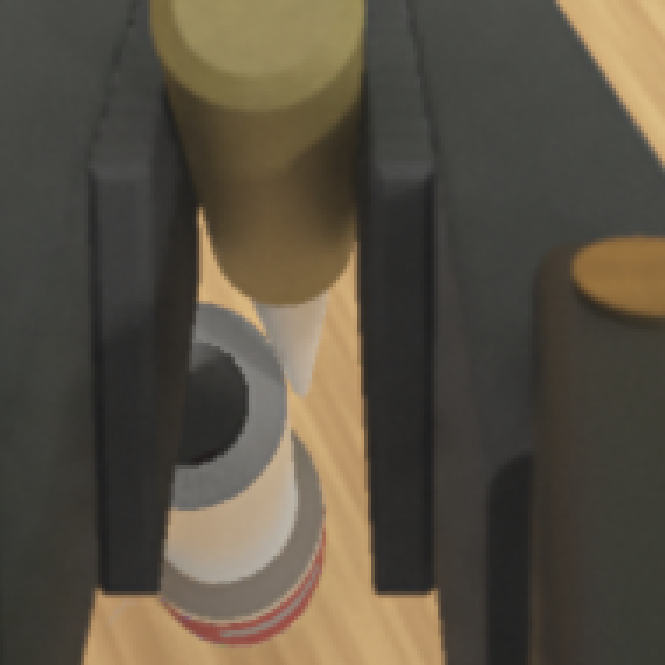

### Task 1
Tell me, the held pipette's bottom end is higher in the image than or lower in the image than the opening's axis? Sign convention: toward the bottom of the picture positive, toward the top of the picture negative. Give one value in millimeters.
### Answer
-1.1

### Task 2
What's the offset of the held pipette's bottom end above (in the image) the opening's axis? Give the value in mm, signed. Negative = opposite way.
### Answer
1.1

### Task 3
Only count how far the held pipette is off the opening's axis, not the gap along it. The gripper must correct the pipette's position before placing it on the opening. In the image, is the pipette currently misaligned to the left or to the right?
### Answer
To the right

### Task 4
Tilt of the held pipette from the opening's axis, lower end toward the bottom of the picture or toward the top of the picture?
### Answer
Up

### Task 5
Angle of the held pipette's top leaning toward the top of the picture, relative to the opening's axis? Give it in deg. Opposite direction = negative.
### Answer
-2

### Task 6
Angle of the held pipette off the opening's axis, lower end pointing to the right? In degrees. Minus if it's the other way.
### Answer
1
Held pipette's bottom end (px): [300, 388]
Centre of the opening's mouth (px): [190, 402]
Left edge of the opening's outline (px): [130, 402]
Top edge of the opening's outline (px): [192, 340]
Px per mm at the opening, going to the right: 11.5

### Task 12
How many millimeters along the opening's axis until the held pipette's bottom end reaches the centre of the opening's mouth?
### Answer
Unclear from nearly end-on: probably 0 to 7 mm. A look from the side would help.
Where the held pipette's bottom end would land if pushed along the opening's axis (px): [300, 389]
